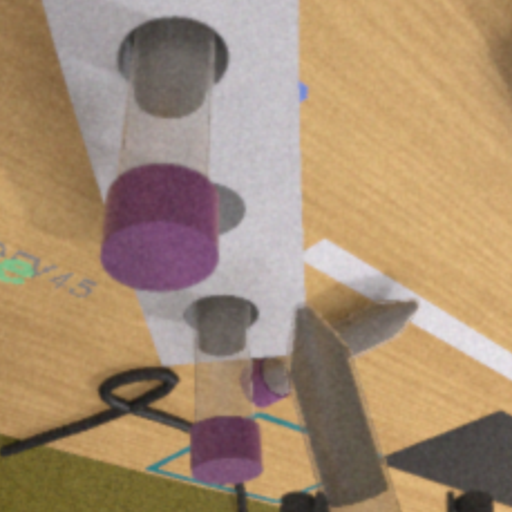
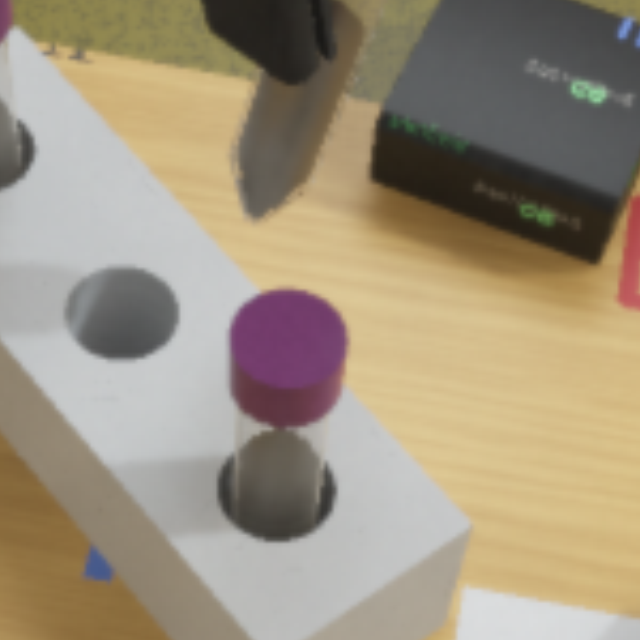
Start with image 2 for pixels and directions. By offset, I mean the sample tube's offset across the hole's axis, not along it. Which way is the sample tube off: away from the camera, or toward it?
away

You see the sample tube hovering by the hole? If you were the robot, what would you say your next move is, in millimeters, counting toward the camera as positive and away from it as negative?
+3.5 mm

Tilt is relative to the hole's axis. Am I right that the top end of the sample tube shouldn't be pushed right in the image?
Yes

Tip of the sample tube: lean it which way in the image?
Right

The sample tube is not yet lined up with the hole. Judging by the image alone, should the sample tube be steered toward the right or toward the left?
Toward the left

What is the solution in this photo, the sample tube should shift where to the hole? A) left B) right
A
